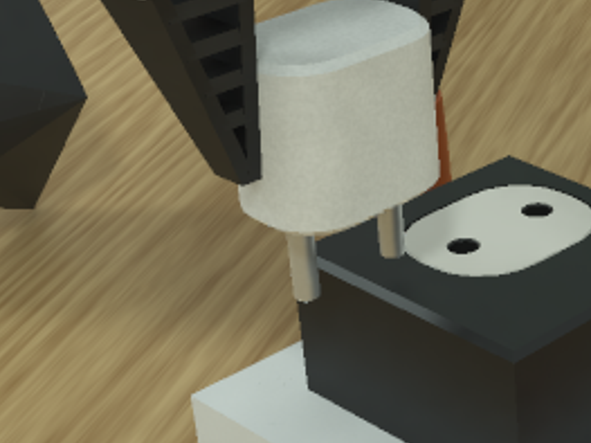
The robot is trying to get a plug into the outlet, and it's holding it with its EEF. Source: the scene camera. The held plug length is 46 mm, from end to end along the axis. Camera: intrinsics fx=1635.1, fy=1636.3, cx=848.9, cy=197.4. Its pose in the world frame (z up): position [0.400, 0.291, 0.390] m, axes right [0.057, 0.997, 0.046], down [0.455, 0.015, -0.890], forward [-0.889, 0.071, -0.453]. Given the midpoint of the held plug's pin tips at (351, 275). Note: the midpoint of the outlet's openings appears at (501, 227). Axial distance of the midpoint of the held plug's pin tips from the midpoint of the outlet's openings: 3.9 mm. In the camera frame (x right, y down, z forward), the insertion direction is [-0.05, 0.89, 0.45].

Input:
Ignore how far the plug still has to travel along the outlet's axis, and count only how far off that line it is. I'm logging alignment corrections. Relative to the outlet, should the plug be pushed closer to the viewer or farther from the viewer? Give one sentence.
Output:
It should be pushed farther from the viewer.
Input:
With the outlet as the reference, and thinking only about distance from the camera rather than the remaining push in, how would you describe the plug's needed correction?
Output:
Further from the camera
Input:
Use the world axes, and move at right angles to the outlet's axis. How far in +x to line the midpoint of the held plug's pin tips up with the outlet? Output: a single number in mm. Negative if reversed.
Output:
-25.5
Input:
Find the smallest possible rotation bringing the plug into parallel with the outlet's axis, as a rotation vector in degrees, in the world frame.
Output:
[0, 0, 0]
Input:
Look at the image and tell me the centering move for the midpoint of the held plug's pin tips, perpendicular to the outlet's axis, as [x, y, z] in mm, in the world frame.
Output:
[-25.5, 22.3, 0.0]
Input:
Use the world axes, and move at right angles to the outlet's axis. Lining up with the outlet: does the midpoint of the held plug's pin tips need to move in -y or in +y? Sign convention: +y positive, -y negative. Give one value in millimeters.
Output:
22.3
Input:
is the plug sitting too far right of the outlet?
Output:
no
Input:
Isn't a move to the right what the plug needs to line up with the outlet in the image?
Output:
Yes
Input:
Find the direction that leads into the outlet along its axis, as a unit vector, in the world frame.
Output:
[0.00, 0.00, -1.00]
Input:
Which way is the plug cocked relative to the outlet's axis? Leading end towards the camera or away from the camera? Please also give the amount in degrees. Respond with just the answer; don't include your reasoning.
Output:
0°
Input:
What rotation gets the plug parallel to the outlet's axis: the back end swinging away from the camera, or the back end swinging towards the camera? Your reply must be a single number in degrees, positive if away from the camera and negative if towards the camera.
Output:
0
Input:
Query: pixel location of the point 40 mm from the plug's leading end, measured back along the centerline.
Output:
(330, 62)
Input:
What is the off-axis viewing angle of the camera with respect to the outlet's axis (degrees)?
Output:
62°
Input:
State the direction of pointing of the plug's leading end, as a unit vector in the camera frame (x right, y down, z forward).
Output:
[-0.05, 0.89, 0.46]
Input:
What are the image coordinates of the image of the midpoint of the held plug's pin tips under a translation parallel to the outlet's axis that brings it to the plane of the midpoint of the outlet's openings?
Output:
(353, 294)
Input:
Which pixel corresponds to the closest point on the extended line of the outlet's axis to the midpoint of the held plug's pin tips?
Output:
(500, 209)
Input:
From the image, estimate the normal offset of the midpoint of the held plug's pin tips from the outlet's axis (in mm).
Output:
33.8 mm
